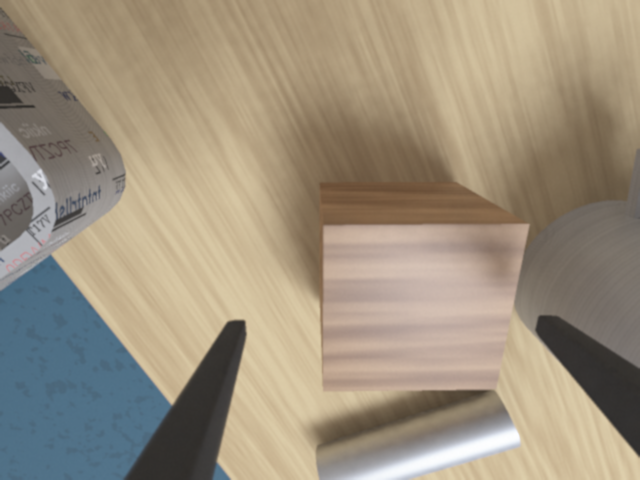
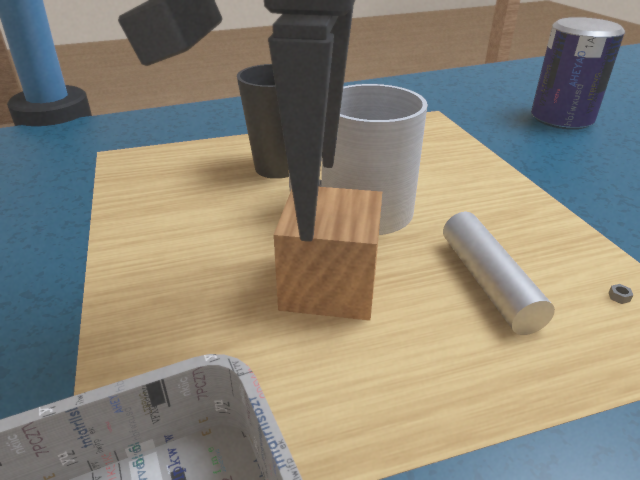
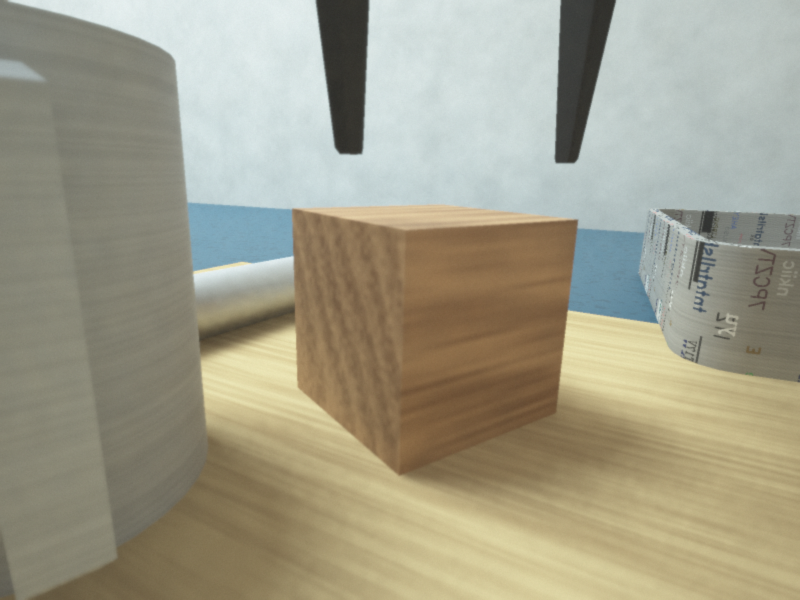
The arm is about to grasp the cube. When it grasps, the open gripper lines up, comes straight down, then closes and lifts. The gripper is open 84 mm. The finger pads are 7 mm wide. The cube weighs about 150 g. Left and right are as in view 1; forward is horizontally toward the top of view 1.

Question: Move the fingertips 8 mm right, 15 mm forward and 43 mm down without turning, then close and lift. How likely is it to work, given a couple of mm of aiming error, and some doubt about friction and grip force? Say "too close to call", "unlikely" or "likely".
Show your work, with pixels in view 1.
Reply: Open fingertips: (283, 229) and (502, 227)
Their height above the table: 37 mm
Way in: clear.
The fingers overlap it by 26 mm from their tips.
Width at the pads: 63 mm
Once gripped, the pads press on it head-on.
Weight: about 150 g
Center of mass: (397, 273), 22 mm horizontally from the middle of where it's gripped
The pads can hold that.
Answer: likely

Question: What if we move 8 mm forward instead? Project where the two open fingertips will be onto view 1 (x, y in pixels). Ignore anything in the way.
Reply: (244, 302) and (542, 298)

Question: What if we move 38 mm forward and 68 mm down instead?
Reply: (266, 159) and (465, 157)
